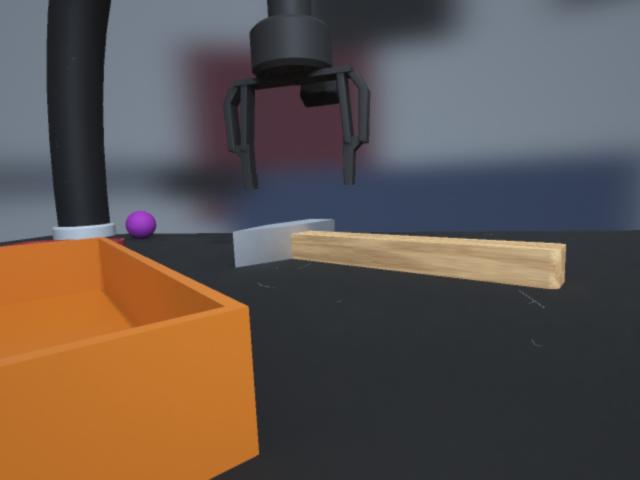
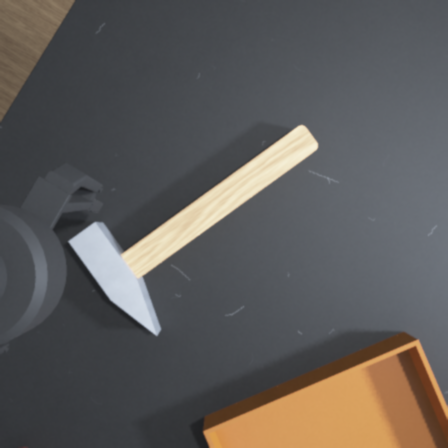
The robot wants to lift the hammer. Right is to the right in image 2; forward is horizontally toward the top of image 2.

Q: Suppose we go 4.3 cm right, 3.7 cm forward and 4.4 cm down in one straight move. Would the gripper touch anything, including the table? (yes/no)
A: yes
